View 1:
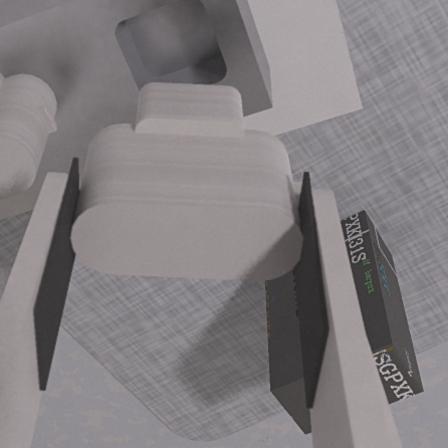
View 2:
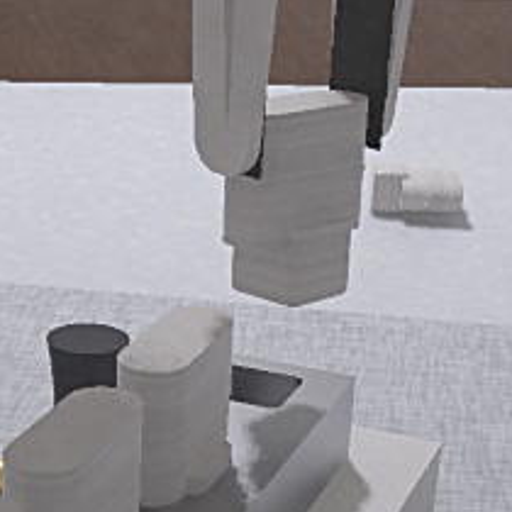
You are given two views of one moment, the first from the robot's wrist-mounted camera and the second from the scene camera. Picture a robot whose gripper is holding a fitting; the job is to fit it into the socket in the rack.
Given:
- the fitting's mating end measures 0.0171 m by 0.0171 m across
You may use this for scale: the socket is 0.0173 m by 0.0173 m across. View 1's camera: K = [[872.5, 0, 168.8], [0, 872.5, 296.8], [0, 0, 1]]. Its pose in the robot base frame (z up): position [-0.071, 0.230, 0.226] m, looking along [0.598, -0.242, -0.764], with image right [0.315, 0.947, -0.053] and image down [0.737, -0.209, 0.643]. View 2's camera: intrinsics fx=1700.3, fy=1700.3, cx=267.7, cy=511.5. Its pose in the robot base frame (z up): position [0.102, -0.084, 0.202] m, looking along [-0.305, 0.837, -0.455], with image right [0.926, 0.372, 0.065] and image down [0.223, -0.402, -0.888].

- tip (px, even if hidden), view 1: [188, 128]
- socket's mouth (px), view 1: [171, 52]
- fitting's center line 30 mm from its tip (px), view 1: [187, 222]
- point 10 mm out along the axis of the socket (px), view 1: [168, 76]
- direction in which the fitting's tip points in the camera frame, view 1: [0.02, -0.61, 0.80]
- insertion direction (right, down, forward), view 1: [0.05, -0.64, 0.76]
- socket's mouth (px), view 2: [250, 385]
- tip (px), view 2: [289, 290]
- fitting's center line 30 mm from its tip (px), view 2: [297, 131]
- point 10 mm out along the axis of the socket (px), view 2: [253, 337]
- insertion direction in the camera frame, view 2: [-0.06, 0.89, 0.45]
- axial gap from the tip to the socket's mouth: 20.0 mm
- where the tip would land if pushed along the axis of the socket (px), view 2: [281, 387]
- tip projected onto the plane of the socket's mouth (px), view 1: [192, 76]

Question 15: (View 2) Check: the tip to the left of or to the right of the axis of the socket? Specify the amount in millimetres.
right, 6.2 mm

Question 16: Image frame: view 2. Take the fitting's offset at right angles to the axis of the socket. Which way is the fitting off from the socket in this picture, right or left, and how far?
Right, 6.2 mm

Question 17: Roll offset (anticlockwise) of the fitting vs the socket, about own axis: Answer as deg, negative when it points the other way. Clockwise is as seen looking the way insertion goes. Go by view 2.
-24

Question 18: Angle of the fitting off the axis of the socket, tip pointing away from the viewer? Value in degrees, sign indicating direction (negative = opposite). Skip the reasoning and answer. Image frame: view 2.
-3

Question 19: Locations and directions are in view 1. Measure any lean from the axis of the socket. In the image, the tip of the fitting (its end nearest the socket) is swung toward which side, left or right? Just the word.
left

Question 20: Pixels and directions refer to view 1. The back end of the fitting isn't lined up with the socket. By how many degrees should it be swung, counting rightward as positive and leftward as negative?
-2°
